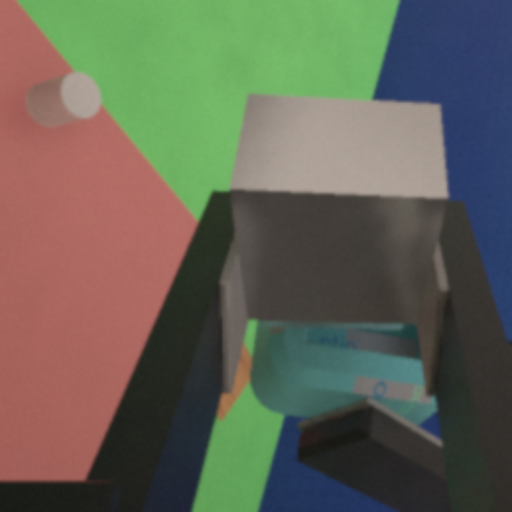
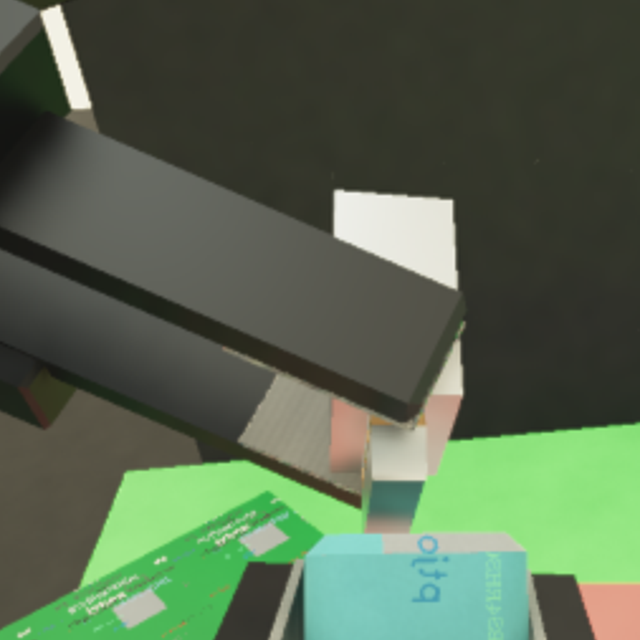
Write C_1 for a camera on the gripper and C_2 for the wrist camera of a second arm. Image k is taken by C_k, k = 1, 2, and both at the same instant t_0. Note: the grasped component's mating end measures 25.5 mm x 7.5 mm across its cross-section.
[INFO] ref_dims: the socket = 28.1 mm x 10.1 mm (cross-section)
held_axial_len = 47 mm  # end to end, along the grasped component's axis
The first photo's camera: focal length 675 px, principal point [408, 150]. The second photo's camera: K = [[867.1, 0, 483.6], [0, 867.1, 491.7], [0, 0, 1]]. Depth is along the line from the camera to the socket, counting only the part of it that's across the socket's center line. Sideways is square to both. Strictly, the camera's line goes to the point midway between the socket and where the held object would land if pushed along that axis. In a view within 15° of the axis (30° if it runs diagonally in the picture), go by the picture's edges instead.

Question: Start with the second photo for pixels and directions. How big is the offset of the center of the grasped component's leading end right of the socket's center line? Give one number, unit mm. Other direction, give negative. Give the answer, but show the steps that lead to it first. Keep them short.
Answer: Tip at [391, 512], socket at [403, 538]
Gap along the axis ≈ 4.2 mm
Pushed straight in, it lands at [392, 540]
Its miss has a component of 11.7 px left
Scale that way ≈ 7.1 px/mm
Offset = 11.7 / 7.1 = 1.6 mm
Final answer: -1.6

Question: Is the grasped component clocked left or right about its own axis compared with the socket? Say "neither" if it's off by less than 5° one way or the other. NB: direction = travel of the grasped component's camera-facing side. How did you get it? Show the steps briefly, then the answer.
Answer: Across its tip, its midline runs from [367, 512] to [415, 512]
Matched to the socket, that would run from [367, 512] to [415, 512]
So it's rolled about 0°
Final answer: neither

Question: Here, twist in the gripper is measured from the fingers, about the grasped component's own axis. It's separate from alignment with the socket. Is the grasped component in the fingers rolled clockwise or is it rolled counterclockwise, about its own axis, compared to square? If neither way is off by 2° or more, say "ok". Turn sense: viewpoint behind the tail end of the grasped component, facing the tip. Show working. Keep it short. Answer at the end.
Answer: Across its tip, its midline runs from [367, 512] to [415, 512]
Square in the fingers, that would run from [367, 512] to [415, 512]
So it's rolled about 0°
Final answer: ok

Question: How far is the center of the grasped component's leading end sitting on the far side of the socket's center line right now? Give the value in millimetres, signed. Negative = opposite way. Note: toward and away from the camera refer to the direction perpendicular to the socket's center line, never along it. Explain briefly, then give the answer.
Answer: The second photo: tip at [391, 512], socket at [403, 538]
The first photo: tip at [334, 311], socket at [378, 326]
Let g be the gap along the axis, d the offset away from the second photo's camera, and s the offset to the right in the second photo
s ≈ -1.6 mm
In the second photo it looks 3.8 mm out along the axis: 1.0 g - 0.03 d = 3.8
In the first photo it looks -8.2 mm across the axis (right is positive): -0.86 d - 0.5 s = -8.2
Solving: g = 4.1 mm, d = 10.5 mm
Final answer: 10.5

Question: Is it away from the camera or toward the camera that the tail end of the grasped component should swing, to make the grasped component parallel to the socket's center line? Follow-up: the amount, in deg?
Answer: Toward, 17°

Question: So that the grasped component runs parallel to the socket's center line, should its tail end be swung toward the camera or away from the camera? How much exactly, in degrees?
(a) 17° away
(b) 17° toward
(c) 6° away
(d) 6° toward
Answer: b
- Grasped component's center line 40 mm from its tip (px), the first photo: [341, 174]
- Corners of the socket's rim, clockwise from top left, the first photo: [312, 291], [440, 315], [443, 361], [308, 339]
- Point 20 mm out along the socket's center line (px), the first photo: [419, 277]
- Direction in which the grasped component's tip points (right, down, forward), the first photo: [-0.11, 0.67, 0.73]
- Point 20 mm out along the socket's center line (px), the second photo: [402, 393]
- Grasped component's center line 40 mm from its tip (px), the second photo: [387, 286]
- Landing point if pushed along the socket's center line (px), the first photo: [327, 320]
